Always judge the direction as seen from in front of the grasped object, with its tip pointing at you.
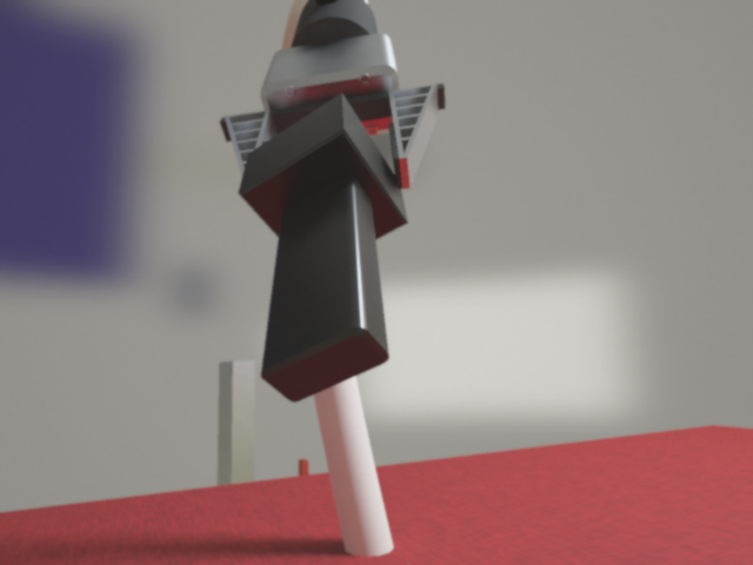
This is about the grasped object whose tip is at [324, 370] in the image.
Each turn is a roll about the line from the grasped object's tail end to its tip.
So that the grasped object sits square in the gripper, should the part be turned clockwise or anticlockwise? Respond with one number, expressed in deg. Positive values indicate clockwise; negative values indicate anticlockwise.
23
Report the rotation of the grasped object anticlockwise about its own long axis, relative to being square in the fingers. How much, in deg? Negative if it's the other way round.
23
